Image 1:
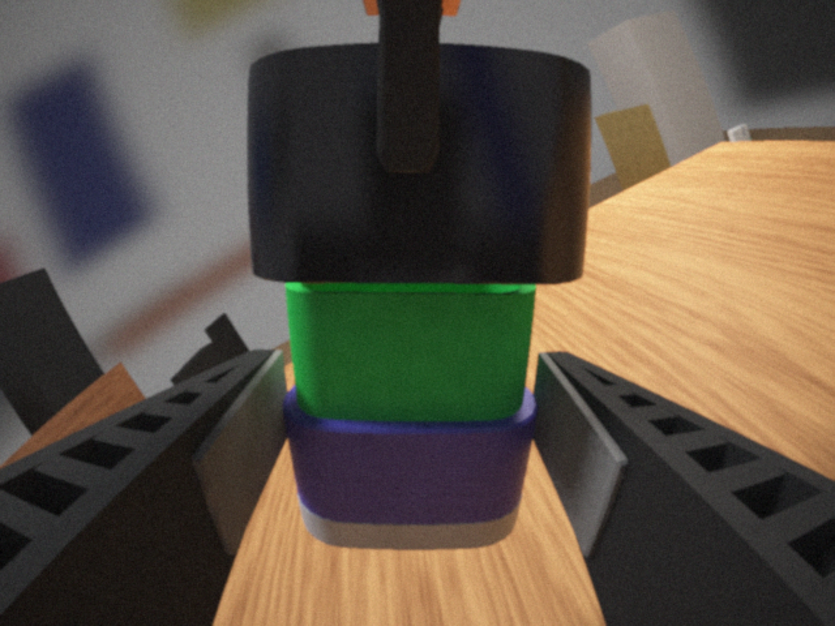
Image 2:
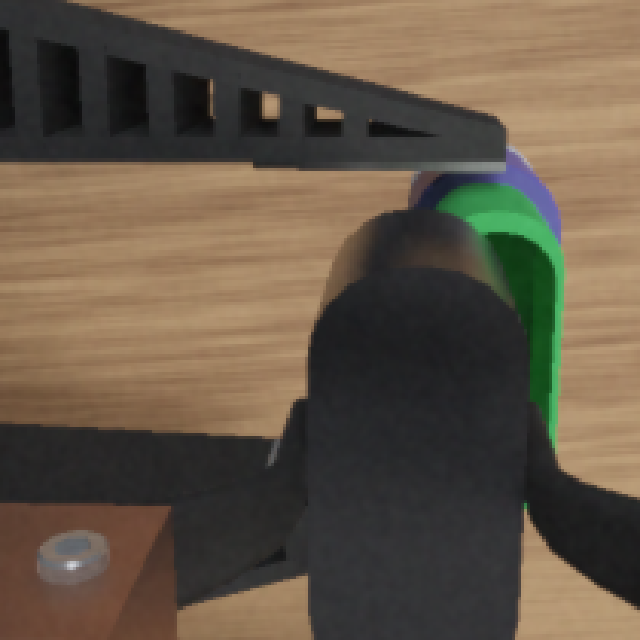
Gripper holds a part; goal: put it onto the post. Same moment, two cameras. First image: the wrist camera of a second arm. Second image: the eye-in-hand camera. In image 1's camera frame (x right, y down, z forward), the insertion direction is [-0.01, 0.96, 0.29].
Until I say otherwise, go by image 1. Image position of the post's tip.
(410, 280)
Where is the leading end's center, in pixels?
(418, 266)
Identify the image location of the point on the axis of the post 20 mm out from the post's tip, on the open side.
(412, 162)
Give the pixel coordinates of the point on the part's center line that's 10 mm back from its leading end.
(419, 195)
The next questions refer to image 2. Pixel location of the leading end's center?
(414, 389)
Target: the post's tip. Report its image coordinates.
(494, 370)
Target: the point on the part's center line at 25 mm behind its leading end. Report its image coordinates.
(415, 479)
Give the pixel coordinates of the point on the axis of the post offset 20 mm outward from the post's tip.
(508, 433)
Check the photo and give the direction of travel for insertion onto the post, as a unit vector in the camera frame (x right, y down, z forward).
[0.02, -0.23, 0.97]
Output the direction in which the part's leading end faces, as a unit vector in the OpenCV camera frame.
[0.02, -0.23, 0.97]
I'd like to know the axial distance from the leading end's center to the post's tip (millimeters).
4.6 mm
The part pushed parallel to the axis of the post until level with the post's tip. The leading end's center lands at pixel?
(414, 376)
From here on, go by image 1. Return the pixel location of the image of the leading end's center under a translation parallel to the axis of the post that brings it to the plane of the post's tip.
(418, 297)
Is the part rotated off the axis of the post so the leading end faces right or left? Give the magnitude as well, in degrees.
0 degrees
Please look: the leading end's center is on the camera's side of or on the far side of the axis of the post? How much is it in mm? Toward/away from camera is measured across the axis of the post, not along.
camera's side, 10.6 mm
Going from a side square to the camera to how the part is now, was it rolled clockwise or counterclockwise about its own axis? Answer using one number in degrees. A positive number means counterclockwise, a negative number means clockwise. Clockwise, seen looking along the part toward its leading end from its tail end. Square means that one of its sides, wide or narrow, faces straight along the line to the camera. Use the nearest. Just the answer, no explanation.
1
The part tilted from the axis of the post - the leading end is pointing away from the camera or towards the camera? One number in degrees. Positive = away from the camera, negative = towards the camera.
0
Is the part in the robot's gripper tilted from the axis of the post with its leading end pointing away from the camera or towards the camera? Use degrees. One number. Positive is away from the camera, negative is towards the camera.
0
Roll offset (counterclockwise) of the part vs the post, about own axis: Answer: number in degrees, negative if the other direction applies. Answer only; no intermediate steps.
0
